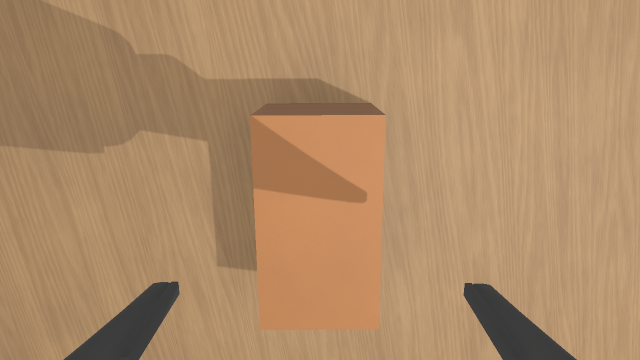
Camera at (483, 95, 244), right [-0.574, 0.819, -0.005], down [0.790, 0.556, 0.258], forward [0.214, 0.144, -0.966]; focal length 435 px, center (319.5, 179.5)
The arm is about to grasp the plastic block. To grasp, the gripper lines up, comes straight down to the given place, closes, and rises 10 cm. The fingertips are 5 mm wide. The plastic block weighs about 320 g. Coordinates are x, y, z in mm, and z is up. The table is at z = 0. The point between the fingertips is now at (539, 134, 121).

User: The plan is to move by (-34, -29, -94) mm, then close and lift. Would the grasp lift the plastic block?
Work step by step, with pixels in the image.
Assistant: Open fingertips: (223, 111) and (403, 112)
Their height above the table: 27 mm
Way in: clear.
The fingers overlap it by 32 mm from their tips.
Width at the pads: 57 mm
Once gripped, the pads press on it head-on.
Weight: about 320 g
Center of mass: (319, 208), 51 mm horizontally from the middle of where it's gripped
The pads can hold that.
Answer: Yes.
